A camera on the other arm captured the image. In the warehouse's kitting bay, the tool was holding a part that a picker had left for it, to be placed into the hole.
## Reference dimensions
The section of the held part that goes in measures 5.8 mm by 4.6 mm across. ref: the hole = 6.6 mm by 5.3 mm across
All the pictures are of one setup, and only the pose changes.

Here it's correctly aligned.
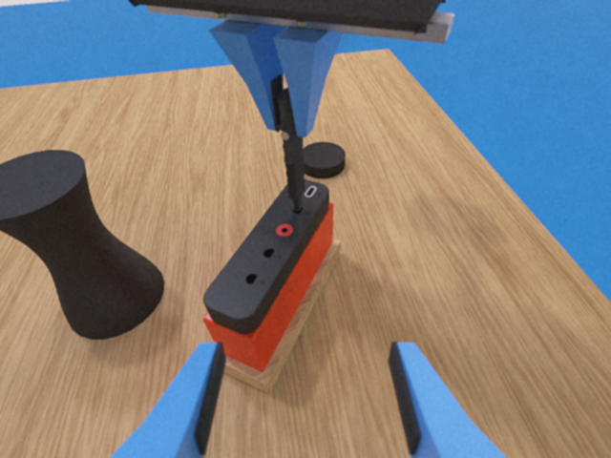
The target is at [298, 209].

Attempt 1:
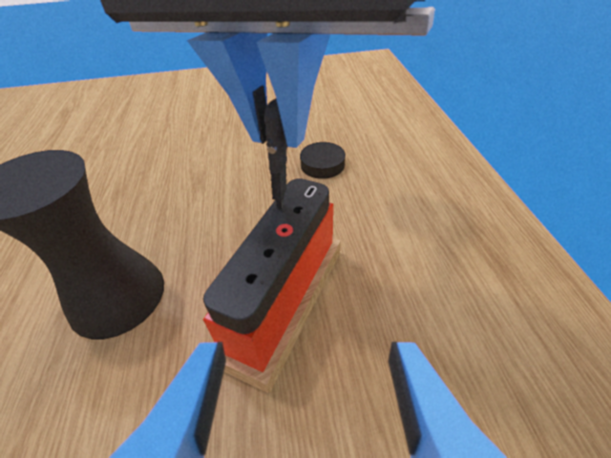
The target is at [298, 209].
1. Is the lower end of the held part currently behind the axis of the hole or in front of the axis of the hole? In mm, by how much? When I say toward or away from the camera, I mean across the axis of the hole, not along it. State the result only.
behind, 4.9 mm
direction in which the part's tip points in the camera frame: [-0.03, 0.53, 0.85]

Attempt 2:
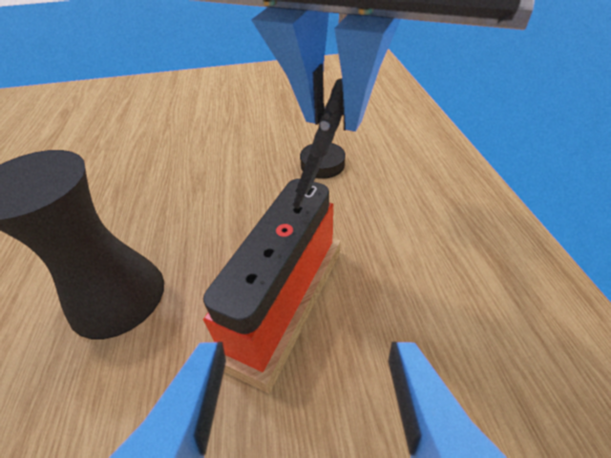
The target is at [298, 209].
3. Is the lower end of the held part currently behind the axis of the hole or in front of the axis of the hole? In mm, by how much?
in front, 7.4 mm
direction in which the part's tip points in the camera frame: [-0.30, 0.68, 0.66]
